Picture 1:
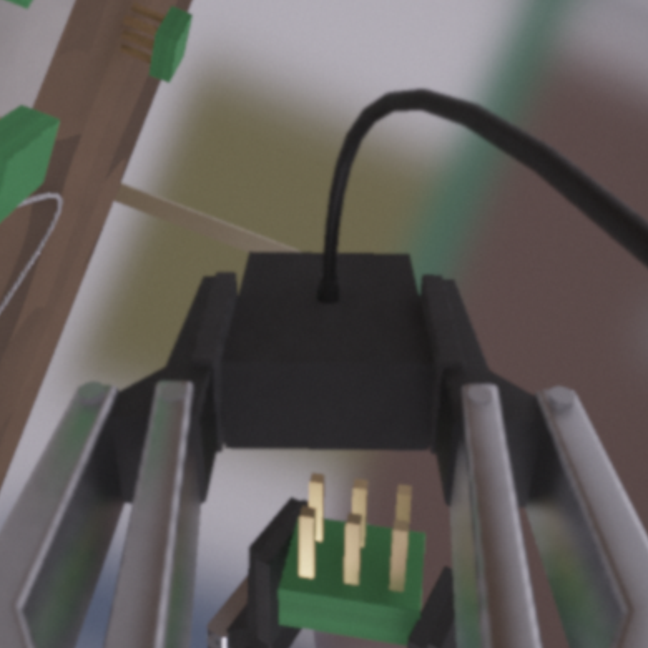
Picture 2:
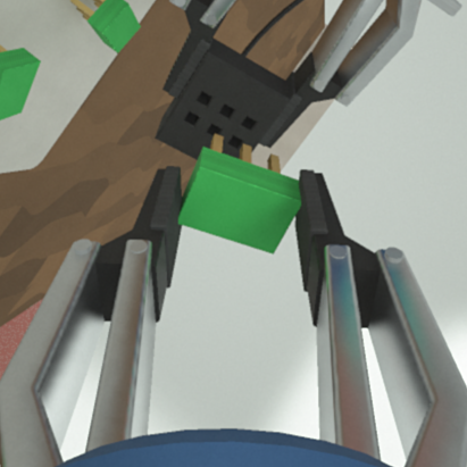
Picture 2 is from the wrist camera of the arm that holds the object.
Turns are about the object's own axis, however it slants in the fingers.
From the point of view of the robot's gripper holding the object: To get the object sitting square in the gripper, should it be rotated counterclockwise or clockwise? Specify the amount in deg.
Counterclockwise, 21 degrees
